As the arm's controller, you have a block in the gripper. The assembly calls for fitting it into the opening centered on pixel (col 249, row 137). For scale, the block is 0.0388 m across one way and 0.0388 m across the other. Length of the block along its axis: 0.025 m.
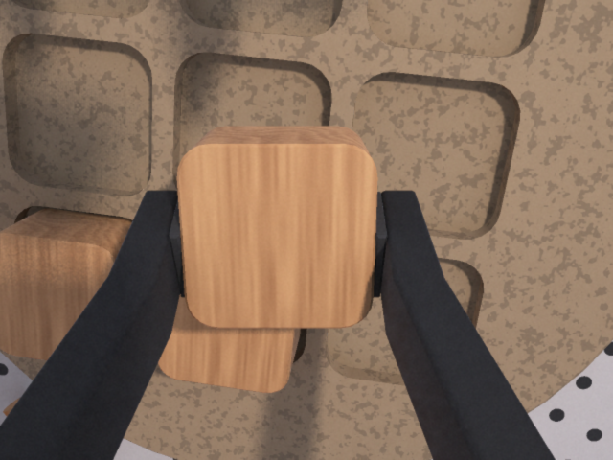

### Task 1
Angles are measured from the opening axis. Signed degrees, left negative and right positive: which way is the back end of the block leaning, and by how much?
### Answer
+6°

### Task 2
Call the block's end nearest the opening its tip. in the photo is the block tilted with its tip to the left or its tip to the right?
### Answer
left

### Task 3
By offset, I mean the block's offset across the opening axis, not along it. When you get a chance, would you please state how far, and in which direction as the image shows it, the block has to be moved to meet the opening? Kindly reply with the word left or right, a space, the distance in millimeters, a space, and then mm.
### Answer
left 13.7 mm

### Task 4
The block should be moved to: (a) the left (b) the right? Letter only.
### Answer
a

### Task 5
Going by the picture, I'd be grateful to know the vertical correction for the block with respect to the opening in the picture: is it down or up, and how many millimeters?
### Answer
Up, 11.4 mm

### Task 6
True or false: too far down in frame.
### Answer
True

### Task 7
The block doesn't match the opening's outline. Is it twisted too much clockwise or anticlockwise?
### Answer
anticlockwise

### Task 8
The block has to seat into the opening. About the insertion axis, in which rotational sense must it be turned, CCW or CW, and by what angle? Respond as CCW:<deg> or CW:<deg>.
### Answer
CW:6
